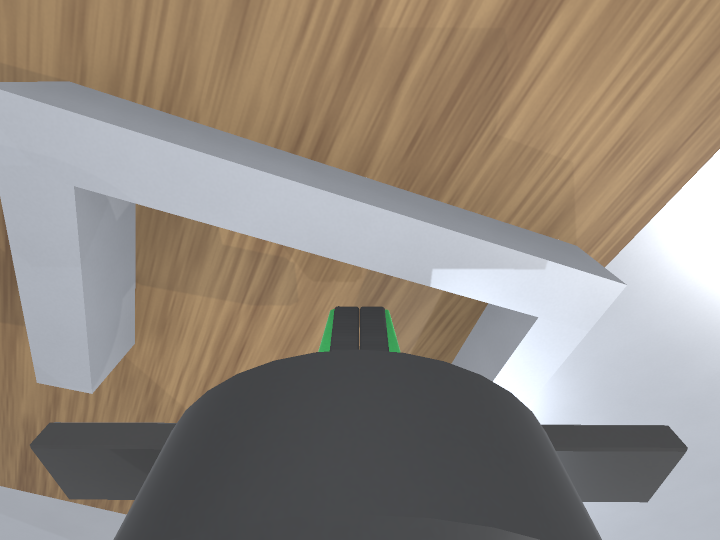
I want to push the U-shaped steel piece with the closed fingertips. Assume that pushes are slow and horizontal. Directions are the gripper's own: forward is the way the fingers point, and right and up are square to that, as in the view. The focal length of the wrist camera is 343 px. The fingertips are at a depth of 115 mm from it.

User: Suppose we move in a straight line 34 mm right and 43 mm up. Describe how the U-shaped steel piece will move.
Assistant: It slides, and turns counterclockwise by about 15° (seen from above).

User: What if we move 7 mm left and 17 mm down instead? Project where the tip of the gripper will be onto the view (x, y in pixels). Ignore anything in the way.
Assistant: (338, 366)

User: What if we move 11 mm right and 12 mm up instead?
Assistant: (393, 302)
